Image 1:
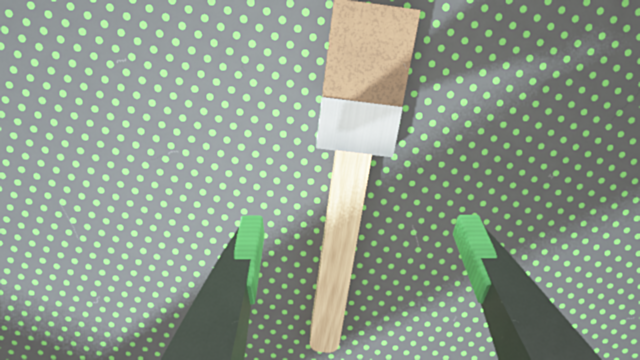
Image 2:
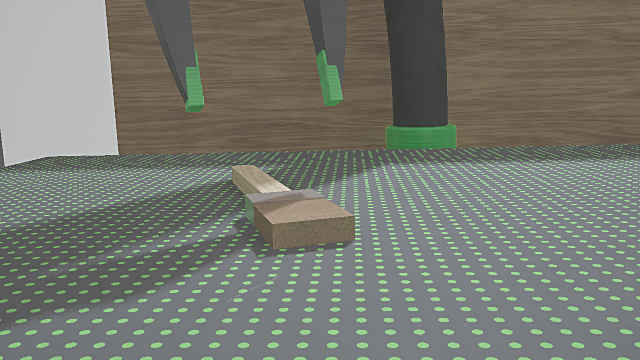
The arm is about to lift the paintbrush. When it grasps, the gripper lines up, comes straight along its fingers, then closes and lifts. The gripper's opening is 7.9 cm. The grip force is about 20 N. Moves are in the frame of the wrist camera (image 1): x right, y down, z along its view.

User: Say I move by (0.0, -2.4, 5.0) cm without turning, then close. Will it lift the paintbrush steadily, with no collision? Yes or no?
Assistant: Yes

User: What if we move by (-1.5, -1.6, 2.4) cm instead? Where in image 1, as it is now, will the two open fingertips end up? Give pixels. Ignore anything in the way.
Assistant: (238, 184) and (405, 184)

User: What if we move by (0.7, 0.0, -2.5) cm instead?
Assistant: (274, 233) and (499, 232)
